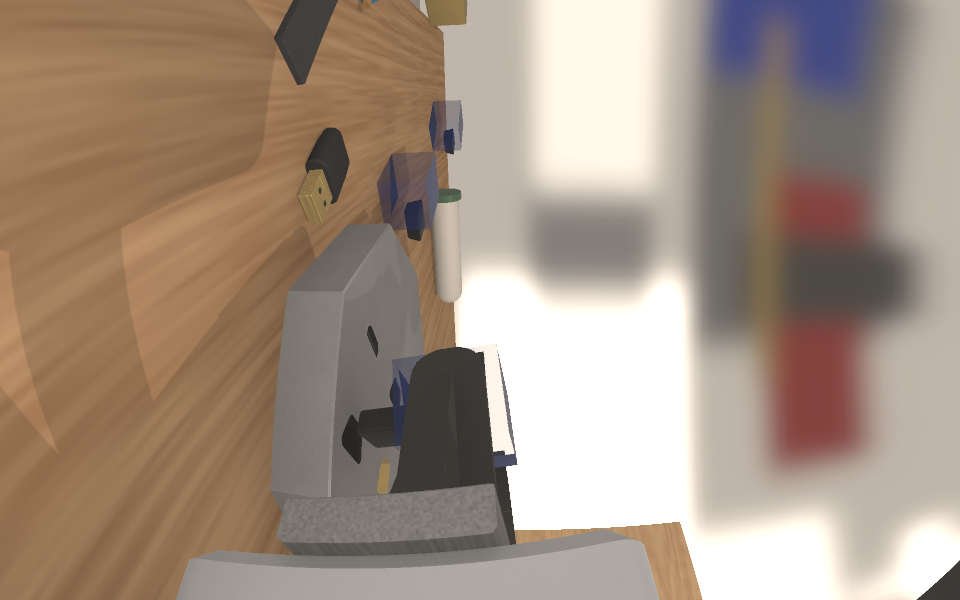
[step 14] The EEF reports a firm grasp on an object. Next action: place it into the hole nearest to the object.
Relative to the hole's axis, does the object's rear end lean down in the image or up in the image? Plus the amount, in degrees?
up, 9.6°
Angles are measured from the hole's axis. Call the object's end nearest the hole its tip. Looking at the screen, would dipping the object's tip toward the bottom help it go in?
No
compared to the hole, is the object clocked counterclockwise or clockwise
counterclockwise
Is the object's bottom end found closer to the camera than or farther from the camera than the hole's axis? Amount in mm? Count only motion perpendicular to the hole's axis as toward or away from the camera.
closer, 2.4 mm
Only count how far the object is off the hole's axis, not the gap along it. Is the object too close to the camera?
Yes.
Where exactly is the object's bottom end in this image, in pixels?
(366,428)
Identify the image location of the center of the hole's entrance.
(353,438)
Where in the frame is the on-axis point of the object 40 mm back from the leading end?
(507,410)
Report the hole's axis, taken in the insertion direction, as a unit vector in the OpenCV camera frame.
[-1.00, -0.01, 0.07]
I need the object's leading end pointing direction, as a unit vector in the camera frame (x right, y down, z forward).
[-0.98, 0.17, 0.07]
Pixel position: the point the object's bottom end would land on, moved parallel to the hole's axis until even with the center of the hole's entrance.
(351,427)
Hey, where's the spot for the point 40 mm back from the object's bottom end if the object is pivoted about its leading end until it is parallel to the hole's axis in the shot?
(508,434)
